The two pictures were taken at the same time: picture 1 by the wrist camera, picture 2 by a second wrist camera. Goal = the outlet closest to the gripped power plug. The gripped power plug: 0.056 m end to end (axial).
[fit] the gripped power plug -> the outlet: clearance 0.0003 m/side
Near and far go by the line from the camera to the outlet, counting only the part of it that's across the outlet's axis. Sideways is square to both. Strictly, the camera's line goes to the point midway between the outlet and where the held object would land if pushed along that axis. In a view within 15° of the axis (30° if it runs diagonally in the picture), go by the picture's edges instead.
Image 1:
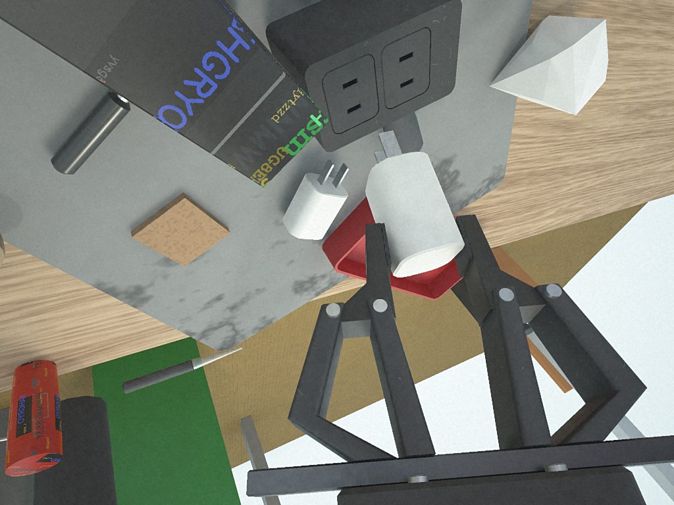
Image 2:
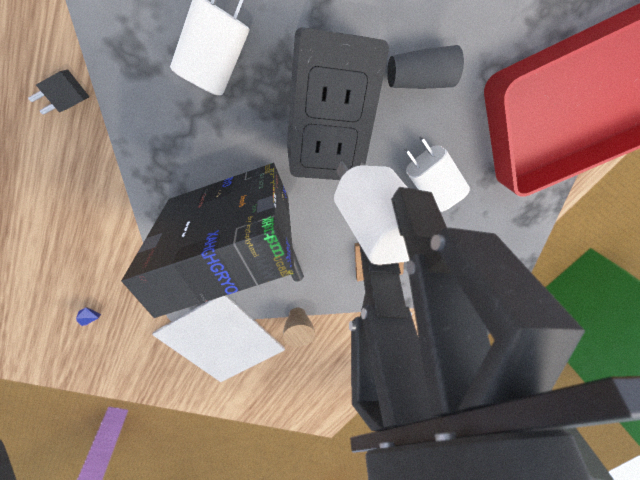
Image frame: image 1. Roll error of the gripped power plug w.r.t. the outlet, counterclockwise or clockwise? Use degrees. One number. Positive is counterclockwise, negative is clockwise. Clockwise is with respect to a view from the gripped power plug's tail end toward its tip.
-7
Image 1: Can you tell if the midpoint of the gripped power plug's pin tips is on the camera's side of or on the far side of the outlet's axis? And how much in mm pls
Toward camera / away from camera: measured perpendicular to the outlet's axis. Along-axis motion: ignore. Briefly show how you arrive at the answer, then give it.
Image 1: tip at (382, 141), outlet at (352, 96)
Image 2: tip at (349, 166), outlet at (328, 148)
Let g be the gap along the axis, d the offset away from image 1's camera, and s the offset to the right in image 1
s ≈ -4.1 mm
In image 1 it looks 21.8 mm out along the axis: 0.64 g + 0.77 d + 0.01 s = 21.8
In image 2 it looks 6.0 mm across the axis (right is positive): 1.0 d + 0.04 s = 6.0
Solving: g = 26.7 mm, d = 6.2 mm
Answer: far side, 6.2 mm
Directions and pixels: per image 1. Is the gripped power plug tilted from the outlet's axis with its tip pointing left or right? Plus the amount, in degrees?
right, 19 degrees
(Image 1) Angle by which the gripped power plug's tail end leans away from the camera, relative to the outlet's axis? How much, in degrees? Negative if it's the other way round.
8
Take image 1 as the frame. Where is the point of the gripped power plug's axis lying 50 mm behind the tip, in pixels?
(422, 247)
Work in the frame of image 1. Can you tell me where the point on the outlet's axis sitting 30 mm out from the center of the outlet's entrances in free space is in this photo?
(386, 131)
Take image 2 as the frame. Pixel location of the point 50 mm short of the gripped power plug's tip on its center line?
(397, 234)
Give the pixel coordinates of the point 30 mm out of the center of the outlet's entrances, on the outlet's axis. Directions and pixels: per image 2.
(337, 167)
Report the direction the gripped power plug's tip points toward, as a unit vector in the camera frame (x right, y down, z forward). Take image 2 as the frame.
[-0.36, -0.71, 0.61]
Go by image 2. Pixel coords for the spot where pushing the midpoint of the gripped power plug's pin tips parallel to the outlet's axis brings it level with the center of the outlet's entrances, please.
(341, 150)
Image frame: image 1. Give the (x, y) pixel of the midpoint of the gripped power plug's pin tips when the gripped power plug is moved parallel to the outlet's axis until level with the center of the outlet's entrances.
(353, 111)
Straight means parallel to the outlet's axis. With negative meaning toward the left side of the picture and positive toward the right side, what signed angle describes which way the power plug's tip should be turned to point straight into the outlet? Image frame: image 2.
+6°
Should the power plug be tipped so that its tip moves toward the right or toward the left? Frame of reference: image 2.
Its tip should move toward the right.
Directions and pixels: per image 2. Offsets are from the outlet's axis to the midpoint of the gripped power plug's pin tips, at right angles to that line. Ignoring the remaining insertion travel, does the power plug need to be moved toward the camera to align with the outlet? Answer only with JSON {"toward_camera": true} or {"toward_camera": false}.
{"toward_camera": true}
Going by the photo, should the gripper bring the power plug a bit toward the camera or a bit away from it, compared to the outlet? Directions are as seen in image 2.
A bit toward the camera, 4.6 mm.
